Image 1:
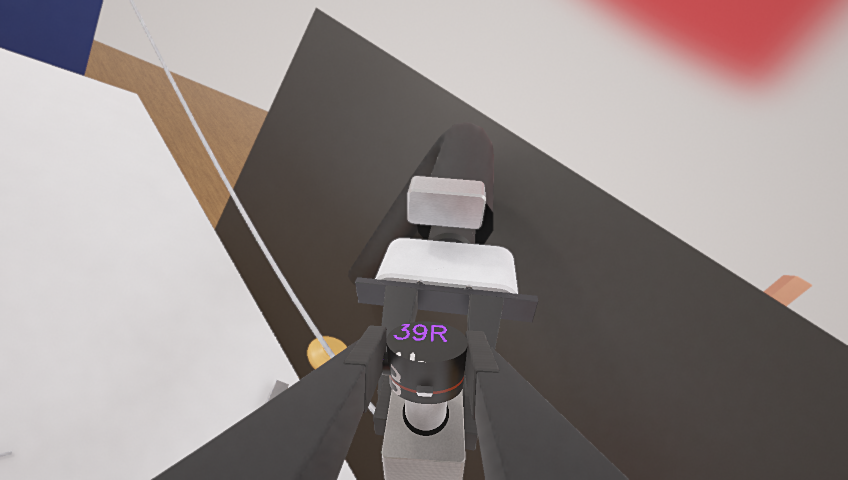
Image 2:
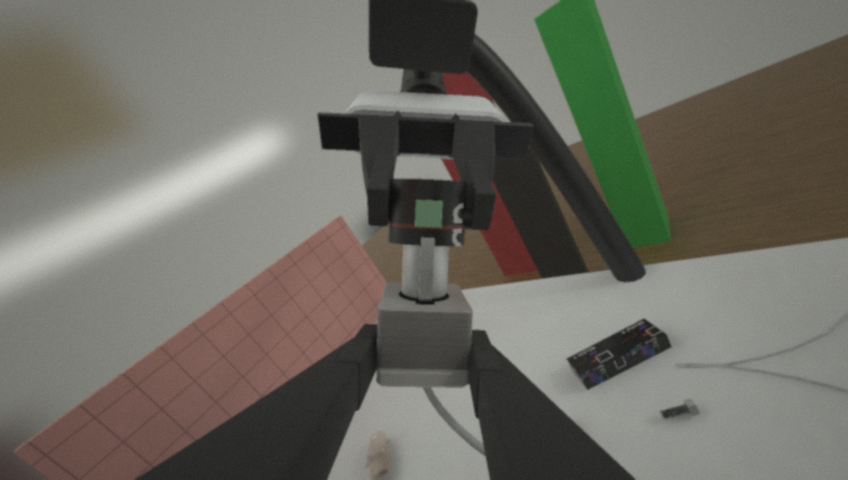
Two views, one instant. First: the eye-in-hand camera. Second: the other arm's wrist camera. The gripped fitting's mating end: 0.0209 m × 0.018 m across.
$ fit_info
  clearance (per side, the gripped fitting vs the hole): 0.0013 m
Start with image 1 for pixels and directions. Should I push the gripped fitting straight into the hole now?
Yes. It's lined up and straight, so push it straight in.
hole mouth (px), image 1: [425, 411]
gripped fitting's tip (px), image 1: [425, 410]
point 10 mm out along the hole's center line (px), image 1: [426, 398]
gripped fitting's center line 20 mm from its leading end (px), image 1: [426, 381]
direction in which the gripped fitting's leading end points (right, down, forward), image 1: [-0.01, 0.86, 0.51]
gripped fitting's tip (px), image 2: [424, 292]
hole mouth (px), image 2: [424, 294]
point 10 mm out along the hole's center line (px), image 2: [425, 270]
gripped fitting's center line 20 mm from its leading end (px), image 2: [426, 242]
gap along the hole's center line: 0.9 mm
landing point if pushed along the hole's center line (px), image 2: [424, 294]
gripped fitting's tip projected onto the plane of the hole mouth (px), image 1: [425, 411]
